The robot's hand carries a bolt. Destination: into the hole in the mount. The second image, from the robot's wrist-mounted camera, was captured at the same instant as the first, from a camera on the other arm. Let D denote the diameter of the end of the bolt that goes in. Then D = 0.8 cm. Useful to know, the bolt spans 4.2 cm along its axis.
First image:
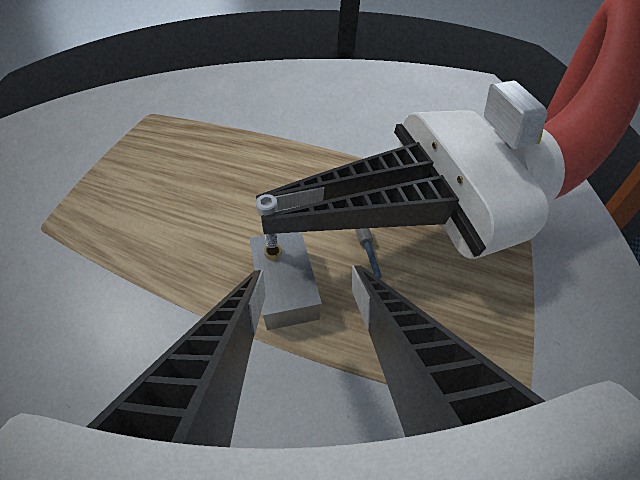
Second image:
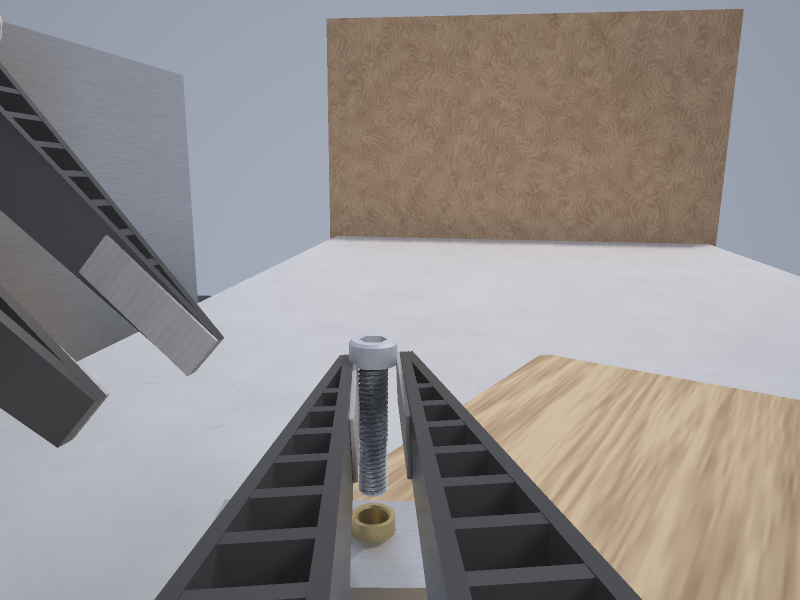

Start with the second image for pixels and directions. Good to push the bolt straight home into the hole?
Yes. It's lined up and straight, so slide it straight in.
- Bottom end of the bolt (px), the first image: (271, 243)
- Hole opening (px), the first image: (272, 249)
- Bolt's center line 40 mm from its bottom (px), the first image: (266, 203)
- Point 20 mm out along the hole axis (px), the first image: (270, 232)
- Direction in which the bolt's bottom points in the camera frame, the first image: [-0.04, 0.59, 0.81]
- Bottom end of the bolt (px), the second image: (373, 489)
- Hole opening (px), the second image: (373, 514)
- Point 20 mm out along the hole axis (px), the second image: (372, 446)
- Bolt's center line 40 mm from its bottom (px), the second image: (373, 346)
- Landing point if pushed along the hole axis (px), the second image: (373, 514)
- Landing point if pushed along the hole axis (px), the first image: (272, 249)
